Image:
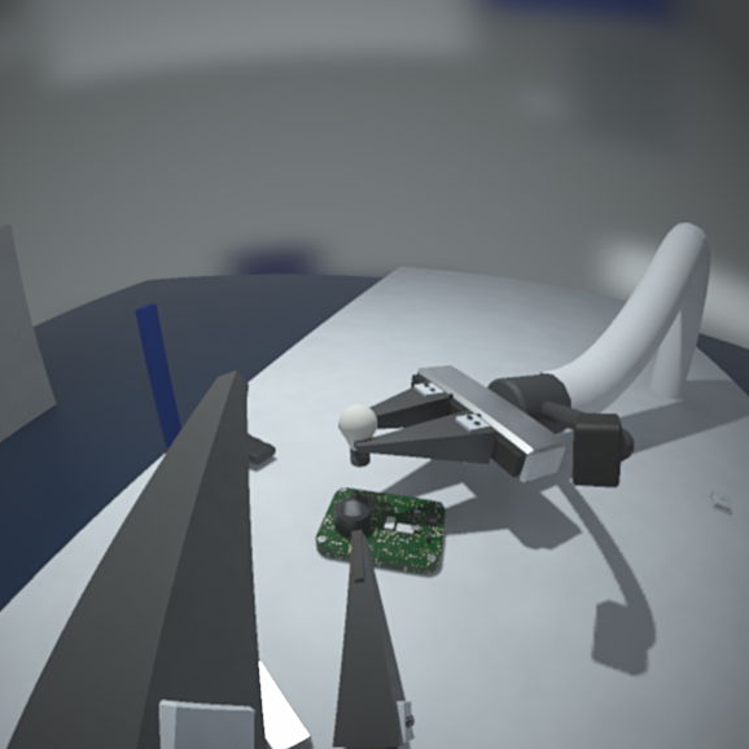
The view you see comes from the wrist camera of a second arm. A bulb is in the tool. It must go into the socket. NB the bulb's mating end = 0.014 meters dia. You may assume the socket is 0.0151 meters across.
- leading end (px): (360, 462)
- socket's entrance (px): (352, 508)
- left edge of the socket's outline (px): (341, 508)
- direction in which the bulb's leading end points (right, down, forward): [0.11, 0.85, 0.52]
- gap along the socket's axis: 1.83 cm
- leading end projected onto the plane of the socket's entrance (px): (360, 483)
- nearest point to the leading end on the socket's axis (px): (353, 486)
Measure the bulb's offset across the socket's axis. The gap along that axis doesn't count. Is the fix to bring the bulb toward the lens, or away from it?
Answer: Toward the lens, 26.1 mm.
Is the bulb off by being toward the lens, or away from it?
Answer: Away from the lens, 26.1 mm.
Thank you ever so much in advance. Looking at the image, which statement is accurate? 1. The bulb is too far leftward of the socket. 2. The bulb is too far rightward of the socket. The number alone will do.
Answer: 2
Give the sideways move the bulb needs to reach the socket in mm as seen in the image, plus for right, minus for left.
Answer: -4.6 mm
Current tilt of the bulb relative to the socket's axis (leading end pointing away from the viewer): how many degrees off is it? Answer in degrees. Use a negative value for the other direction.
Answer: -2
